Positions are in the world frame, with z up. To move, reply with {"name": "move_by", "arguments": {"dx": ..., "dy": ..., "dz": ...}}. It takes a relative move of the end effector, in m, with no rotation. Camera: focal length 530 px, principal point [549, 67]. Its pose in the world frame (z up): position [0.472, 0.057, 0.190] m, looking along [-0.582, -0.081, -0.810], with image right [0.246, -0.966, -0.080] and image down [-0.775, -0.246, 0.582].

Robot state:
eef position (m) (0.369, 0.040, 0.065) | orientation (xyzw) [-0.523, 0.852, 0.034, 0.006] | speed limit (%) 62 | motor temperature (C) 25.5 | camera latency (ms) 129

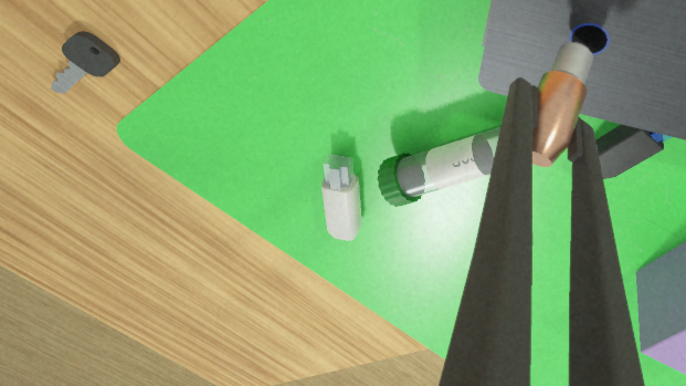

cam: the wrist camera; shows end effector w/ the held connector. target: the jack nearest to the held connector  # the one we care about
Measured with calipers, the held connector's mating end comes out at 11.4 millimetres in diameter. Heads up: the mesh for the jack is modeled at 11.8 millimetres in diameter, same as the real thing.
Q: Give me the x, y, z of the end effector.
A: (0.369, 0.040, 0.065)
